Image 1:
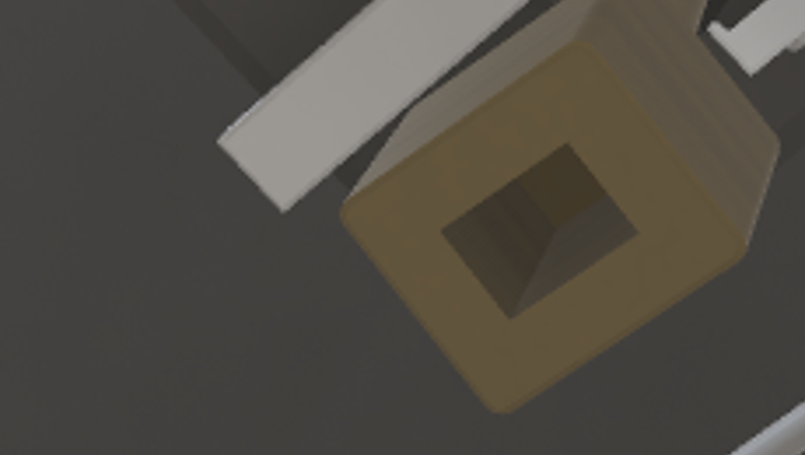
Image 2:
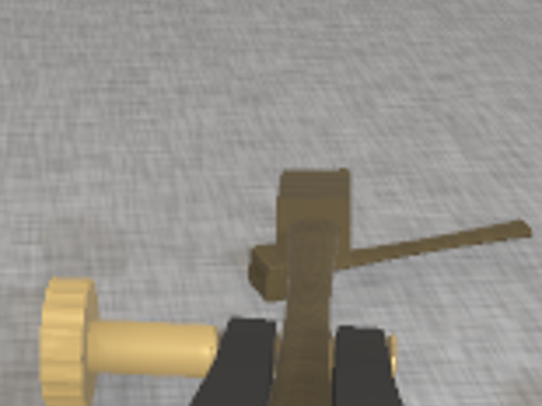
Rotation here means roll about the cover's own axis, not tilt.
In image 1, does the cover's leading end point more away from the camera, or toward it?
toward
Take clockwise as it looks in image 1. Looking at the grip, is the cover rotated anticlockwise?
no
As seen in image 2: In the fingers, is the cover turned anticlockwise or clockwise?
anticlockwise
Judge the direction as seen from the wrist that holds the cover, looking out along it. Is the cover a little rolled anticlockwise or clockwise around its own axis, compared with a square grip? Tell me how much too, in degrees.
5° anticlockwise
